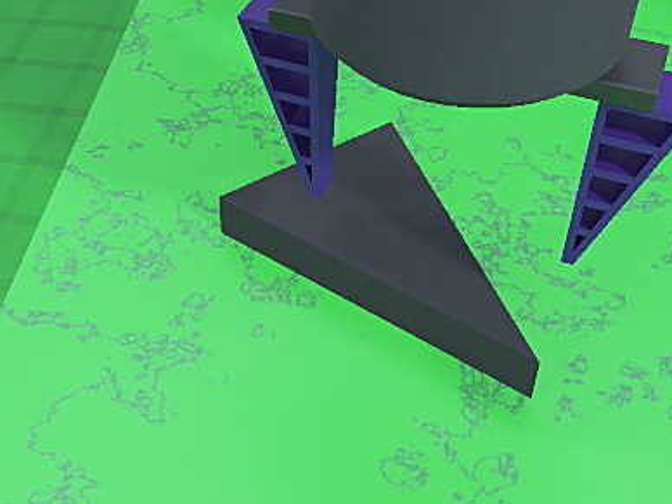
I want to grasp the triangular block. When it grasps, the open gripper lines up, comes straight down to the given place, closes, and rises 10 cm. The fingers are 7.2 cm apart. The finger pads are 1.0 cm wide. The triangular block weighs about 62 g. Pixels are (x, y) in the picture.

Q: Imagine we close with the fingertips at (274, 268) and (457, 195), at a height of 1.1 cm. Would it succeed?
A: Yes.
